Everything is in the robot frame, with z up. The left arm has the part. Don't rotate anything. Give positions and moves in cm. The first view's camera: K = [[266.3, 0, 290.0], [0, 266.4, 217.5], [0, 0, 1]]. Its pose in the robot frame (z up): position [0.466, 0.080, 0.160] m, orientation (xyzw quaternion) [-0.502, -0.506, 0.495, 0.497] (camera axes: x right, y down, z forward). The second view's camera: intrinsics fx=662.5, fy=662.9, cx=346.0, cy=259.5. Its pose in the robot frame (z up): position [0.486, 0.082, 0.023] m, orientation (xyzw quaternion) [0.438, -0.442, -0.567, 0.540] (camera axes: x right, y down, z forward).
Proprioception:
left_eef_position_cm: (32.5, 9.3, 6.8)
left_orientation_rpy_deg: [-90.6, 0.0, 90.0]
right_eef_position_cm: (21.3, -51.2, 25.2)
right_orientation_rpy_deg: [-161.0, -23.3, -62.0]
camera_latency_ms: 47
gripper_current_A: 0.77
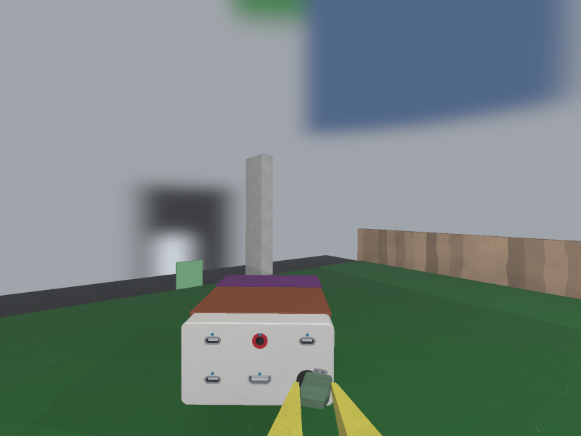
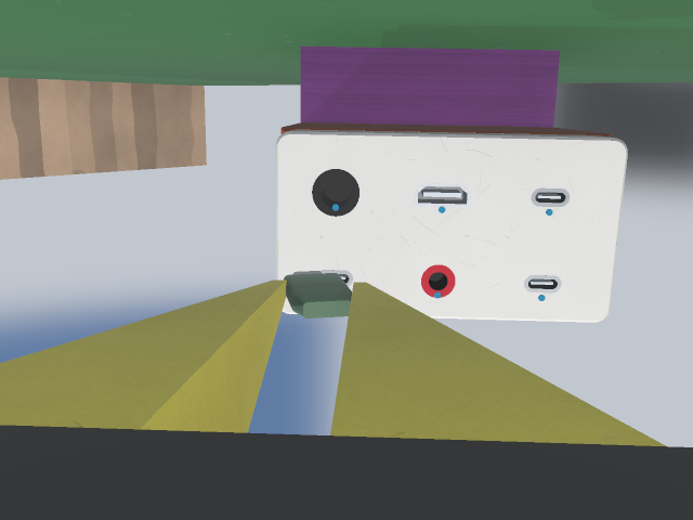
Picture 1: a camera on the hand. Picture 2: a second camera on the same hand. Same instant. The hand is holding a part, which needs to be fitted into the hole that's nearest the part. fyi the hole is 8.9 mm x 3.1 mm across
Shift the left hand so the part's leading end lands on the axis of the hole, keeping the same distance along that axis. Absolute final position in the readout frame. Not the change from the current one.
(32.5, 8.7, 7.5)
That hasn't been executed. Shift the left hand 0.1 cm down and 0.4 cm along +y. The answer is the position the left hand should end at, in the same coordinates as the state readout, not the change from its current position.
(32.5, 9.7, 6.7)
